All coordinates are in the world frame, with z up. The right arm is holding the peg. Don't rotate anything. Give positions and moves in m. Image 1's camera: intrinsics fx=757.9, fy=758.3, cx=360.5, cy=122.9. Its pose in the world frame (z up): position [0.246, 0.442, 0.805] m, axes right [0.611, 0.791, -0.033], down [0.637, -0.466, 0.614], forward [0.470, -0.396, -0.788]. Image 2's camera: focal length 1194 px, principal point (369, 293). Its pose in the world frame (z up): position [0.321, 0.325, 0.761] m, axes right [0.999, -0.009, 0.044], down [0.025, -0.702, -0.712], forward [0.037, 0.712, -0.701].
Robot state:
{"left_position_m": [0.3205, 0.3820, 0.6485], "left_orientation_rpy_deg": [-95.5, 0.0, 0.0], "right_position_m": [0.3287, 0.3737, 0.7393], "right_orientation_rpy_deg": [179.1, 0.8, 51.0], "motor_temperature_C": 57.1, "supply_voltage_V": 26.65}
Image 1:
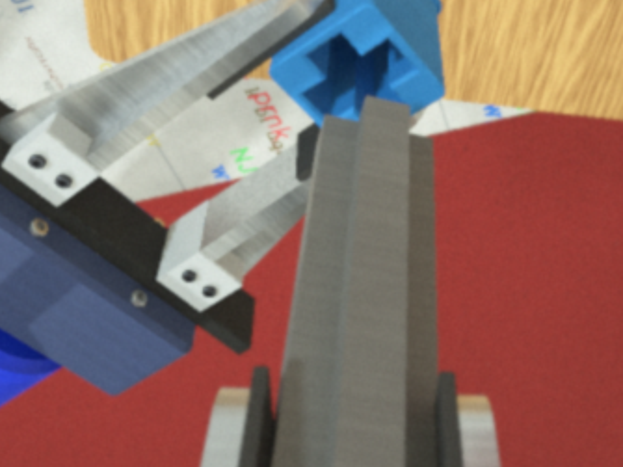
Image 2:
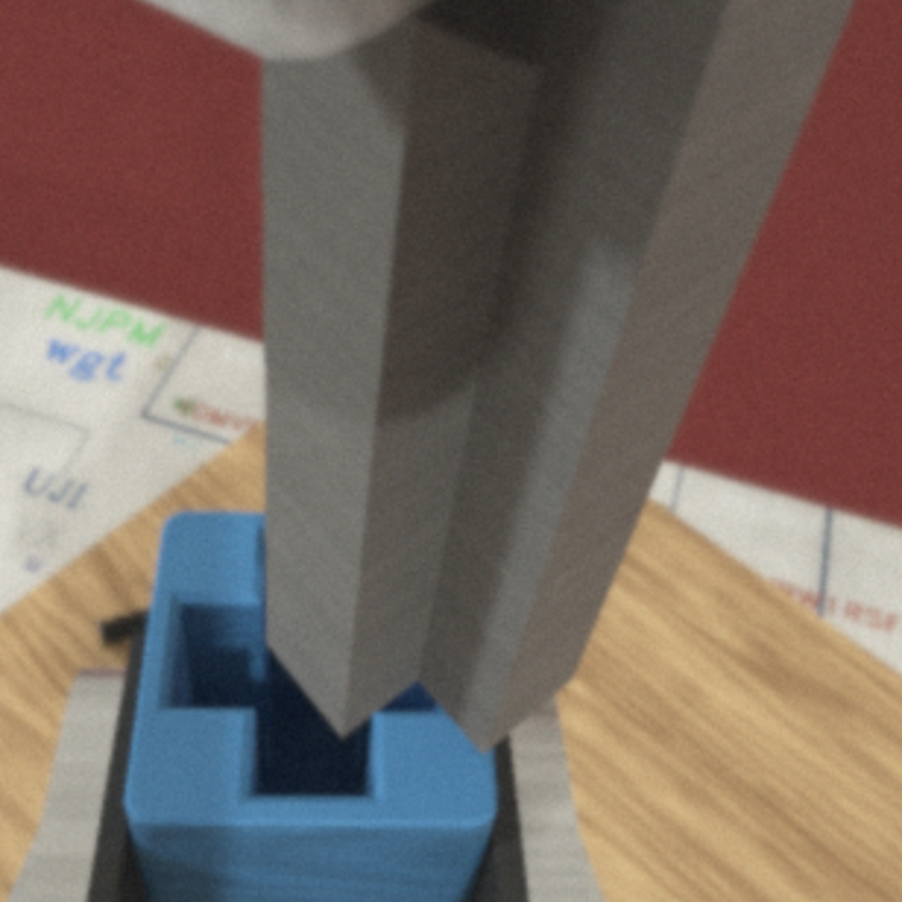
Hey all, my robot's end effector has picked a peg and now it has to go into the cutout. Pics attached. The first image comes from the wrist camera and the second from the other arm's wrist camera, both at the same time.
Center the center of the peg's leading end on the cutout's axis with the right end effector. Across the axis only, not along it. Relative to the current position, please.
[-0.0086, 0.0016, 0.0000]

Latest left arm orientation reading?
[-95.5, 0.0, 0.0]
